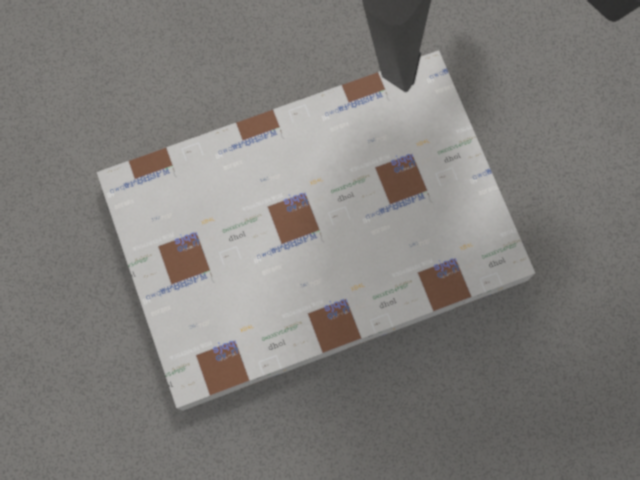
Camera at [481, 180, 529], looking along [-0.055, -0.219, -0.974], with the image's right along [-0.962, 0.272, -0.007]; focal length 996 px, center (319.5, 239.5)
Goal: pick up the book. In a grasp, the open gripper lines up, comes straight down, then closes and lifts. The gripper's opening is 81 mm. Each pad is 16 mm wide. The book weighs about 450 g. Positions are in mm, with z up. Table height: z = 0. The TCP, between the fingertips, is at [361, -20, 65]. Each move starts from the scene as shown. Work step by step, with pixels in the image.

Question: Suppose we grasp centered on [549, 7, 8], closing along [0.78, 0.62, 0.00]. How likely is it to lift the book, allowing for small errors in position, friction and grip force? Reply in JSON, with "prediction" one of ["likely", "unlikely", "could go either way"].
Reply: Open fingertips: [72, 251] and [165, 134]
Their height above the table: 8 mm
Way in: clear.
The fingers overlap it by 13 mm from their tips.
They meet a corner or a slope.
That's too steep for friction to hold.
Answer: {"prediction": "unlikely"}

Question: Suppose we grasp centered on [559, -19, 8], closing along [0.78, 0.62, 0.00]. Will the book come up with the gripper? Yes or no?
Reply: Open fingertips: [44, 210] and [136, 96]
Their height above the table: 8 mm
Way in: clear.
Between the pads: nothing. They close 7 mm to the side of it.
Answer: No
